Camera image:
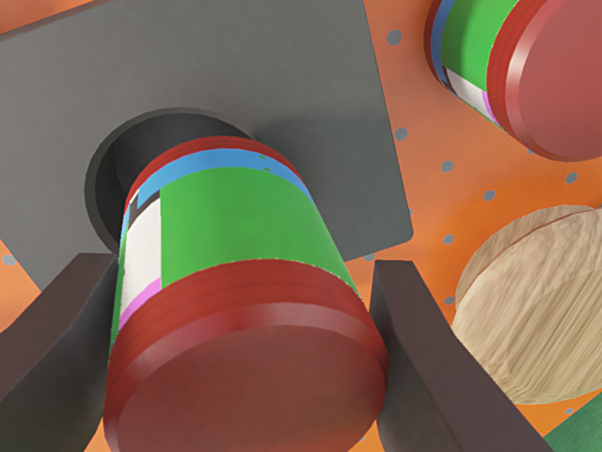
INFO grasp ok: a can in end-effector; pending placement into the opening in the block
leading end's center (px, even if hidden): (220,216)
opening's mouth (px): (189,204)
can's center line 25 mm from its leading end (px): (232,282)
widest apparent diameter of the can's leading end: 166 px
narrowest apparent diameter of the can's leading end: 138 px
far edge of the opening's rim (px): (183,277)
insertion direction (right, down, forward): [-0.12, -0.51, 0.85]
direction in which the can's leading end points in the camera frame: [-0.23, -0.55, 0.80]
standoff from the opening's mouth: 6.5 mm
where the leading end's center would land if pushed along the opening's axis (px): (220,204)
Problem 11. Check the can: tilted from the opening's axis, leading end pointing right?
no
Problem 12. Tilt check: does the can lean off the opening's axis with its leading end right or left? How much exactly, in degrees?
left, 7.1 degrees
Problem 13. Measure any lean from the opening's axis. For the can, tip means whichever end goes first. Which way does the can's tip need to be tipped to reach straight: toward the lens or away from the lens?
Away from the lens, by 2.2°.
